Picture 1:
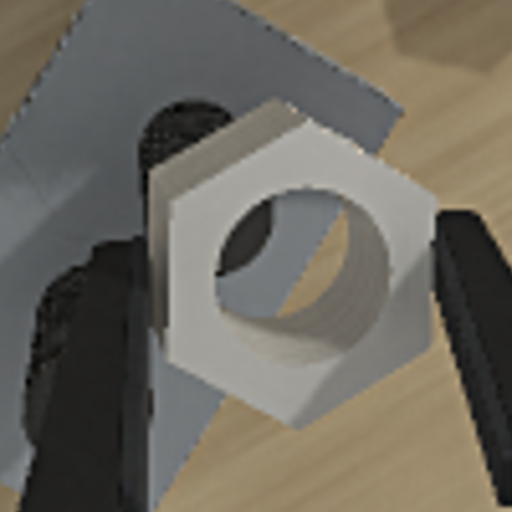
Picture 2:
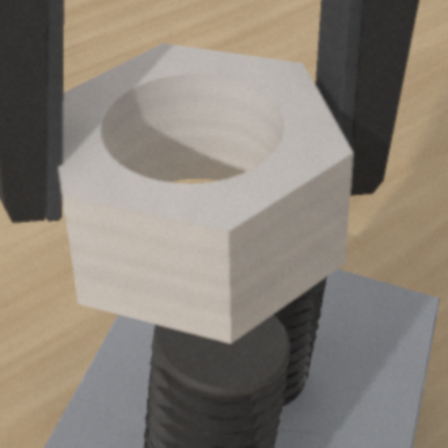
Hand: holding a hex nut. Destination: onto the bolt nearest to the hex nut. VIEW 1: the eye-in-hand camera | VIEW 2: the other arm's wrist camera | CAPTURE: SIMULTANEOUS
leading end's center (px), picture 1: (269, 238)
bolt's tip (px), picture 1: (210, 214)
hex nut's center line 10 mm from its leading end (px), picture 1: (294, 266)
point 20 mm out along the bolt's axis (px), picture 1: (225, 267)
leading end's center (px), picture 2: (196, 233)
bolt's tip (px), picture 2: (221, 337)
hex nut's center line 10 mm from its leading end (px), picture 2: (192, 155)
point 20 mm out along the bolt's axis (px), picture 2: (238, 198)
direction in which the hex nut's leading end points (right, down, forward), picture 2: [0.10, 0.83, 0.55]
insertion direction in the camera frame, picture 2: [-0.01, 0.85, 0.53]
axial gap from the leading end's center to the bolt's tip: 18 mm
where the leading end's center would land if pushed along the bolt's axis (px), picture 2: (184, 356)
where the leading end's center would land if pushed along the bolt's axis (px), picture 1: (251, 195)

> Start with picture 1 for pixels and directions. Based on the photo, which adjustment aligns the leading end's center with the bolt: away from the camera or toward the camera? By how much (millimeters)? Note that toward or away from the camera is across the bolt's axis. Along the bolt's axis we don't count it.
1 mm away

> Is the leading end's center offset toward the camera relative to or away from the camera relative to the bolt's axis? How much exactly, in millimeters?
1 mm toward

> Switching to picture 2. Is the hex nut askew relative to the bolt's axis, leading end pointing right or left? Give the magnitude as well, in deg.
6.0 degrees right

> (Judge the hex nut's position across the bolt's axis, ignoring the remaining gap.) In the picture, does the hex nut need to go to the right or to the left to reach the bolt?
It needs to go to the right.

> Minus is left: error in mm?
-4 mm
